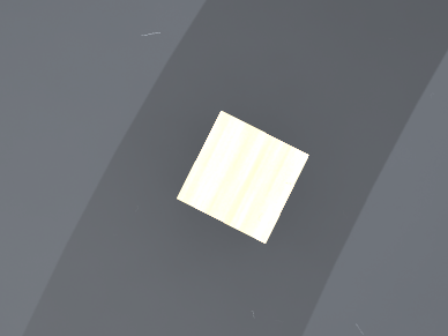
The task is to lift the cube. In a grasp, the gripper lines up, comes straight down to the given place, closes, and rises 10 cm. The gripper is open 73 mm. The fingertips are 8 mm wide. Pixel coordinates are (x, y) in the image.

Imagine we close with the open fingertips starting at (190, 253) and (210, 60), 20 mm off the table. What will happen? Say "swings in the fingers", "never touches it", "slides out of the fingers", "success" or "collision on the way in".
slides out of the fingers
